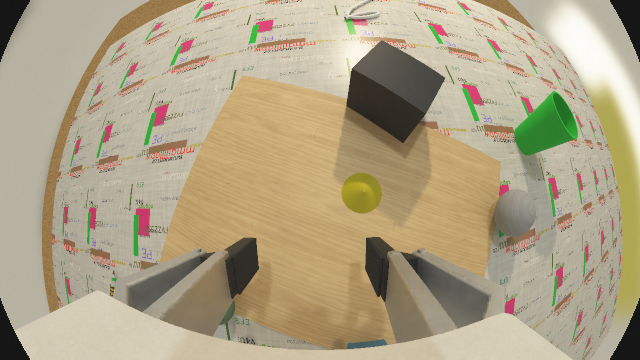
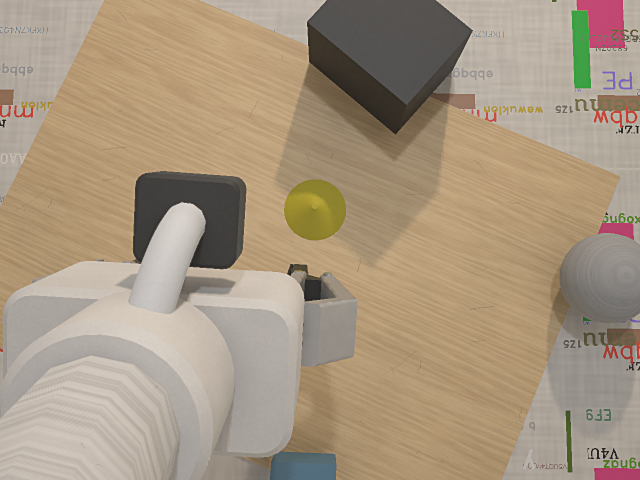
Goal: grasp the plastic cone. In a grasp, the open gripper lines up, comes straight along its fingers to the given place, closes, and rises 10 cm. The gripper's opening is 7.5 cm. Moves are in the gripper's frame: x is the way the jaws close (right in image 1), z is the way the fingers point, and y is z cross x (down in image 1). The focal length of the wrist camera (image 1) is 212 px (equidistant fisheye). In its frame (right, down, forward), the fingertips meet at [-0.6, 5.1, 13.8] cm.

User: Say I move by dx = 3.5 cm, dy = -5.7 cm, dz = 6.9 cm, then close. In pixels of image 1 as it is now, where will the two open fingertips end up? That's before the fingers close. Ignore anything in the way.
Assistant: [311, 173] and [386, 172]

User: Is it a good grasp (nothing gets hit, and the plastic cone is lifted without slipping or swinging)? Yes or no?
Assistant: No

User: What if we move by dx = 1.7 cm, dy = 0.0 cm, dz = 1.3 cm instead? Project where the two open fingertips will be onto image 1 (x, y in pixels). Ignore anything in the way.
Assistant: [283, 248] and [383, 246]

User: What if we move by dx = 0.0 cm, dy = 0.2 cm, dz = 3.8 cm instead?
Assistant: [270, 241] and [357, 241]

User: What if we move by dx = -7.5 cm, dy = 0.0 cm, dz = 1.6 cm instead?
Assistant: [186, 240] and [264, 247]

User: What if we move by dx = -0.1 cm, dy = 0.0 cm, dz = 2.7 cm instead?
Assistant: [266, 242] and [358, 242]

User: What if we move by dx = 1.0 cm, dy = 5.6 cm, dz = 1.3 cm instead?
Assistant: [280, 309] and [371, 308]

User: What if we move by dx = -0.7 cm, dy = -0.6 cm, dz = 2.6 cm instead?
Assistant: [258, 236] and [351, 236]

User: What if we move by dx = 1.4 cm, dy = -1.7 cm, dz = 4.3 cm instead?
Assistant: [286, 218] and [372, 217]

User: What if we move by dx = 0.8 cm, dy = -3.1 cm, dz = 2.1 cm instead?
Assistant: [272, 206] and [371, 204]
